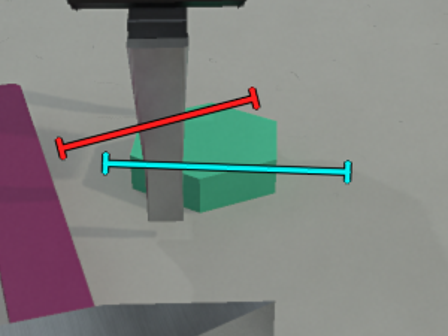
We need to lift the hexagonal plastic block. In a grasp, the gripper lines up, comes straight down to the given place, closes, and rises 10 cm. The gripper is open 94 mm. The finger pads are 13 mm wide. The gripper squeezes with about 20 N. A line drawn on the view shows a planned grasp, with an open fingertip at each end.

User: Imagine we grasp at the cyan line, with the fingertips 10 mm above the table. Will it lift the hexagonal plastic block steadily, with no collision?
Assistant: Yes
